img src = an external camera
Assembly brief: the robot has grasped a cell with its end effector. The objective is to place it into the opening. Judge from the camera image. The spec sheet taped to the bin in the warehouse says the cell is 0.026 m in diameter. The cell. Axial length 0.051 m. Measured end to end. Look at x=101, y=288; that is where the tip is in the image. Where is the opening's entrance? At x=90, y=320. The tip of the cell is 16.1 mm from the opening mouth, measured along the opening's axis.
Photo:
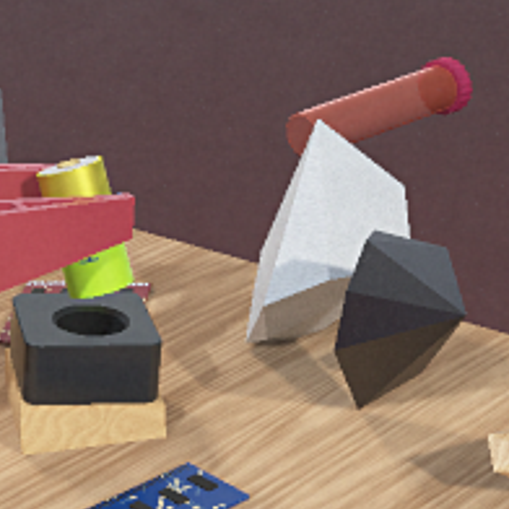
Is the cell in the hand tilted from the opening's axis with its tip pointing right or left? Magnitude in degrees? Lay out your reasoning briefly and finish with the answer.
Tip at x=101, y=288
50 mm back along its center line: x=68, y=165
If it were straight, that would be at x=108, y=166
The difference has a component of 39.6 px left
At about 2.63 px/mm, that's 39.6 / 2.63 = 15.1 mm
Its rear end leans asin(15.1 / 50) = 18° that way, so its tip points right
=> 18° right
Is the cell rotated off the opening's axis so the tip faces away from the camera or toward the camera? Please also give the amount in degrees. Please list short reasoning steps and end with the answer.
If it were straight, the cell would be seen about 68° from end-on
It's seen about 78° from end-on
Its rear end leans 78 - 68 = 10° away from the camera, so its tip points toward the camera
=> 10° toward
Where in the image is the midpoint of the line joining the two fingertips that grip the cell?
x=103, y=201
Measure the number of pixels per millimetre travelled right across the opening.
2.5
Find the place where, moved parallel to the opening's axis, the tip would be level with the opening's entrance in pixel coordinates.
x=99, y=326
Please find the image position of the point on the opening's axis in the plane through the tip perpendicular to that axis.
x=92, y=282
